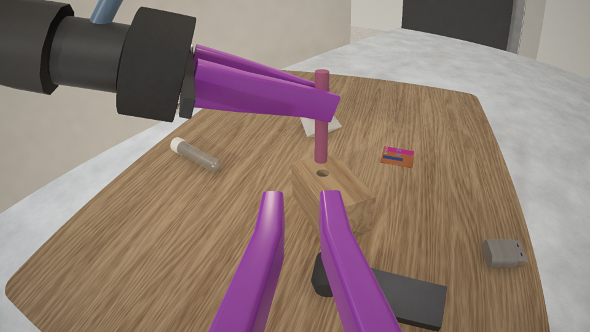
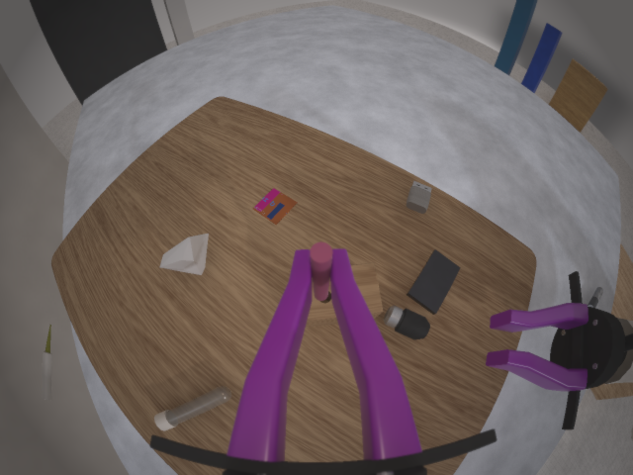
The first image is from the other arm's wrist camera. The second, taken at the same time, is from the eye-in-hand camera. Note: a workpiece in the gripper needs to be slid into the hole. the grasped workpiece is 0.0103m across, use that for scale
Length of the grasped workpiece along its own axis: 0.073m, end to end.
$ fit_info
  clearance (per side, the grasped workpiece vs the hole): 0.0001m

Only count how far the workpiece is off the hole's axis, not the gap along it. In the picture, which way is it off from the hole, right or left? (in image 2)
left
